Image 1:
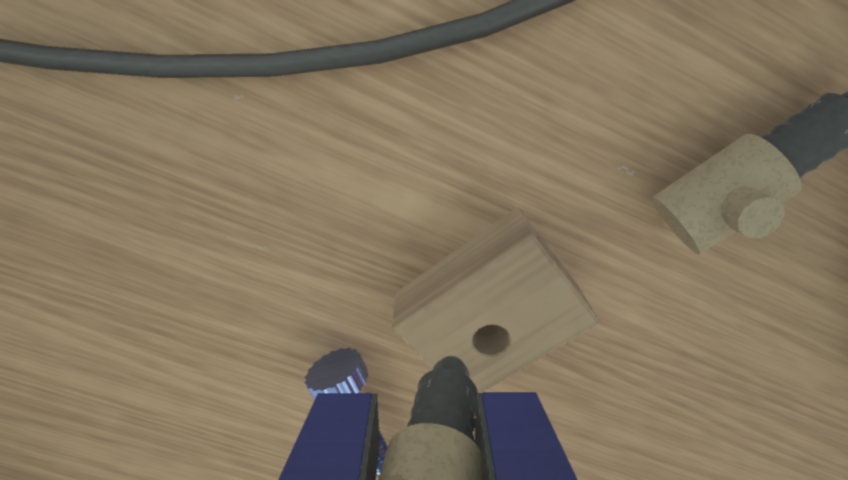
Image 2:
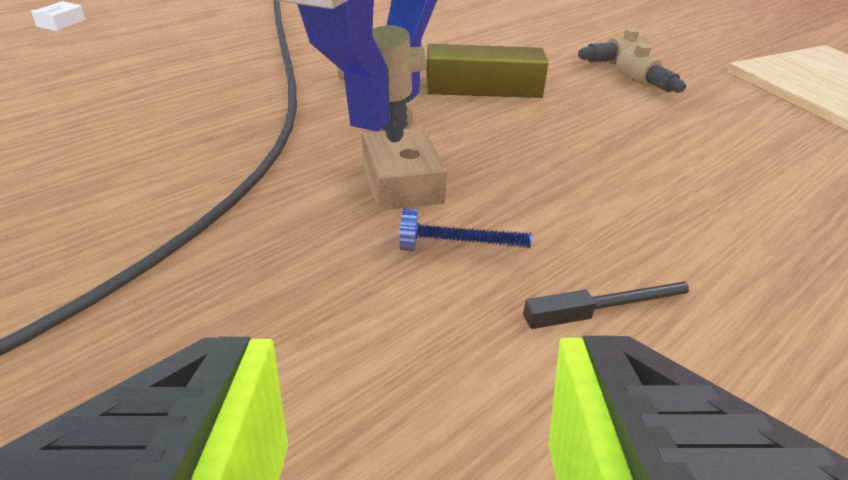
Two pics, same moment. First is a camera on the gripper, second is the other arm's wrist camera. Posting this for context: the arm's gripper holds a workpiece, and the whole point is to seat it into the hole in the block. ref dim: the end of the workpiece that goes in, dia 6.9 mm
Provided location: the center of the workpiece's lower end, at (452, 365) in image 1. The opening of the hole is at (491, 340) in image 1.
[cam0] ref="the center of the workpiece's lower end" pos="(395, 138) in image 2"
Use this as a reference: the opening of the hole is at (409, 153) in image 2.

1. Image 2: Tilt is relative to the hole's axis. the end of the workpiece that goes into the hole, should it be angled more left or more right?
left
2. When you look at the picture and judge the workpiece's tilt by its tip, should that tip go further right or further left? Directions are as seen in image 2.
The tip should go further left.
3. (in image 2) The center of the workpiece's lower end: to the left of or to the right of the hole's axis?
Left
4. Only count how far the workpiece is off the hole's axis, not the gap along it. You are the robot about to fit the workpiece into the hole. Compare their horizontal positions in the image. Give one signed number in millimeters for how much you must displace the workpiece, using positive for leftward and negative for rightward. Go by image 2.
-5.6 mm
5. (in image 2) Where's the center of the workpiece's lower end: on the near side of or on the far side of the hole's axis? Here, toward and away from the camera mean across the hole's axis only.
Near side
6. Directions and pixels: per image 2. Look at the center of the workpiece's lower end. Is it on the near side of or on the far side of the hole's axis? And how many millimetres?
Near side, 7.1 mm
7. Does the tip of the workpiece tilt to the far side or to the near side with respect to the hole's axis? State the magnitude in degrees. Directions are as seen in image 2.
Far side, 9°
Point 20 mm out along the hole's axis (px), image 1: (507, 414)
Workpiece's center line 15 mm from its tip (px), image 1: (441, 428)
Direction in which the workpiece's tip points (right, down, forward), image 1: [0.17, -0.41, 0.89]
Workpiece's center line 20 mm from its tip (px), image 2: (391, 92)
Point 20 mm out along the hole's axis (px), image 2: (411, 106)
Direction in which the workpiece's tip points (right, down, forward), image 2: [0.02, 0.69, 0.73]
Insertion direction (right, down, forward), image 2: [-0.05, 0.79, 0.61]
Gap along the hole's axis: 10.2 mm
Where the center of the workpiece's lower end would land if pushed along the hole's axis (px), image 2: (394, 162)
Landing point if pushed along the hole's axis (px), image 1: (449, 332)
